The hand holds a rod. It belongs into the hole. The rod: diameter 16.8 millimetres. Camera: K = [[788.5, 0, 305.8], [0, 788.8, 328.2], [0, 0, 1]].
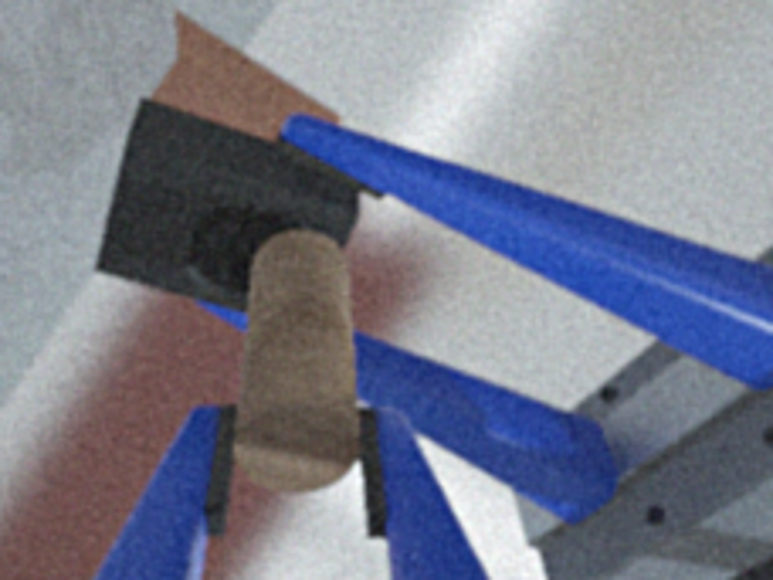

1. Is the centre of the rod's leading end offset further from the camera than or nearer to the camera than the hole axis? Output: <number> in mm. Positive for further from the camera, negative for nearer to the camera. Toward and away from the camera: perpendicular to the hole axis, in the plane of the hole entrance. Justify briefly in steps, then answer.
Tip at (300, 271), hole at (241, 254)
Gap along the axis ≈ 6.7 mm
Pushed straight in, it lands at (300, 248)
Its miss has a component of 10.7 px nearer to the camera
Scale that way ≈ 4.37 px/mm
Offset = 10.7 / 4.37 = 2.4 mm
Answer: -2.4

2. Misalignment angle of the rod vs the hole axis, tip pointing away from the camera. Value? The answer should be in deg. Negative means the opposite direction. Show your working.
Tip at (300, 271)
30 mm back along its center line: (298, 385)
If it were straight, that would be at (296, 399)
The difference has a component of 13.7 px nearer to the camera
At about 4.64 px/mm, that's 13.7 / 4.64 = 3.0 mm
Its rear end leans asin(3.0 / 30) = 6° that way, so its tip points further from the camera
Answer: +6

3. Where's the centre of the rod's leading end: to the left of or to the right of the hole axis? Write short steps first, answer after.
Tip at (300, 271), hole at (241, 254)
Gap along the axis ≈ 6.7 mm
Pushed straight in, it lands at (300, 248)
Its miss has a component of 58.8 px to the right
Scale that way ≈ 5.49 px/mm
Offset = 58.8 / 5.49 = 10.7 mm
Answer: Right

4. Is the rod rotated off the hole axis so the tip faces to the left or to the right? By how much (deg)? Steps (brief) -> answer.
Tip at (300, 271)
30 mm back along its center line: (298, 385)
If it were straight, that would be at (296, 399)
The difference has a component of 0.2 px to the right
At about 6.82 px/mm, that's 0.2 / 6.82 = 0.0 mm
Its rear end leans asin(0.0 / 30) = 0° that way
Answer: 0°
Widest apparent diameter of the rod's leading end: 95 px
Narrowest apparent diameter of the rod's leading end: 80 px
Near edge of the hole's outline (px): (243, 208)
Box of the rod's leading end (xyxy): [252, 230, 347, 310]
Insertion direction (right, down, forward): [0.01, -0.68, 0.73]
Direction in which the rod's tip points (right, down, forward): [0.00, -0.61, 0.80]
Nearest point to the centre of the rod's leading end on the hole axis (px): (238, 277)
